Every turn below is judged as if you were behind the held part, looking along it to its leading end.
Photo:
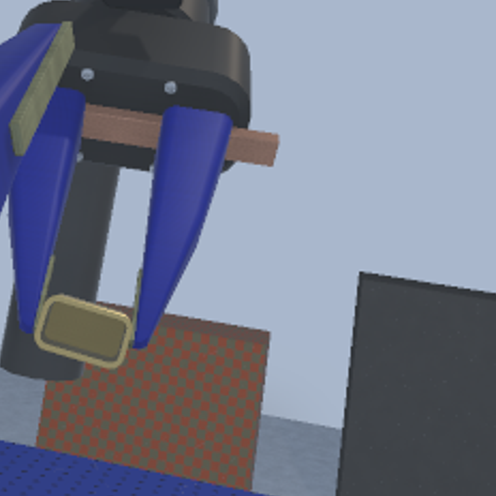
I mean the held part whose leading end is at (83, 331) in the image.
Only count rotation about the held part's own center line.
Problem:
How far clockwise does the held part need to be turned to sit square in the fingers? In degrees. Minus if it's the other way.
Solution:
8

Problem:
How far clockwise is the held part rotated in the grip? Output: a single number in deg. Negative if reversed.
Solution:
-8
